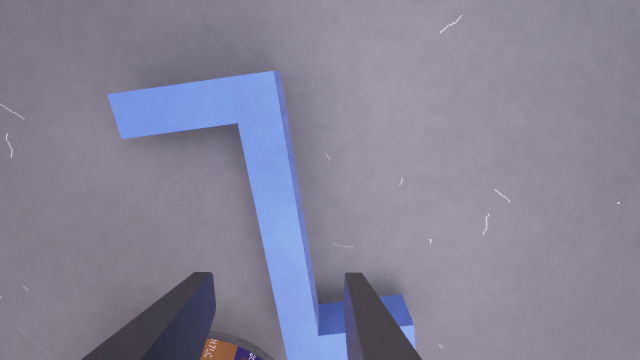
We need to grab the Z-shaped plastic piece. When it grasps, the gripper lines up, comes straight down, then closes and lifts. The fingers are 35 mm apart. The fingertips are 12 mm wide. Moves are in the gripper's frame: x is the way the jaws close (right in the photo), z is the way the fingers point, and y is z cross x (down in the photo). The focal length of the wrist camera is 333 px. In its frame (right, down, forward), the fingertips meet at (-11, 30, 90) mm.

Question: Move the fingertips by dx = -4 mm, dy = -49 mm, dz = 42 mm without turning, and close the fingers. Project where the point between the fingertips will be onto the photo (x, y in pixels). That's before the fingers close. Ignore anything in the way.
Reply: (277, 93)

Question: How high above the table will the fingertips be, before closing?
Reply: 9 mm

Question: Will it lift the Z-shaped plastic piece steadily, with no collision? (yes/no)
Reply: no
